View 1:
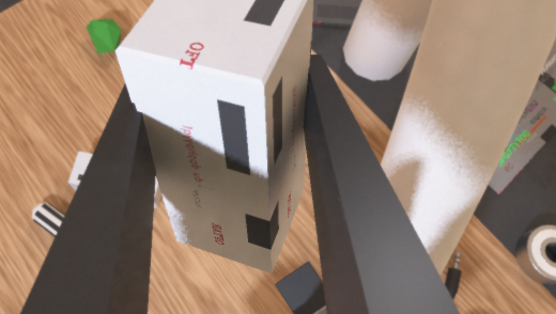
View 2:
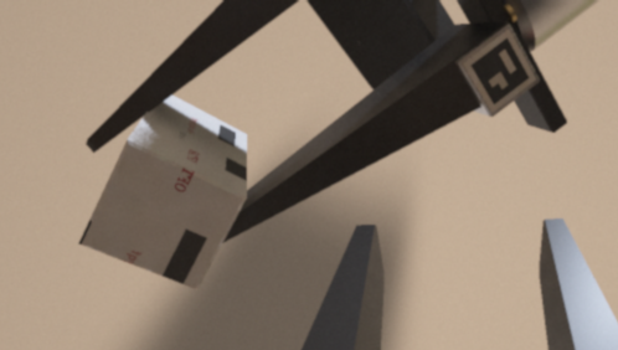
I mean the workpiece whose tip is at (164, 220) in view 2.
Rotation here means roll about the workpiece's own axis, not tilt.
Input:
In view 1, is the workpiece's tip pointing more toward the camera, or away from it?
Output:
Away
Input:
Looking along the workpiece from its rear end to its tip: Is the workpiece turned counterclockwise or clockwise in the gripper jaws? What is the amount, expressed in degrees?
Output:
Clockwise, 24°
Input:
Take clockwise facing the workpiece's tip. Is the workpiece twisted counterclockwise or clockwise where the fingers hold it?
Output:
Counterclockwise
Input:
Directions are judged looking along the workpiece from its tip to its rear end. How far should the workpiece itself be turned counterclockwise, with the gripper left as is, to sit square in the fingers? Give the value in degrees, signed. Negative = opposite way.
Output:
-24
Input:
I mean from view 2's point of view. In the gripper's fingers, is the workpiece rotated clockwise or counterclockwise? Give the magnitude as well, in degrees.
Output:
Counterclockwise, 24°
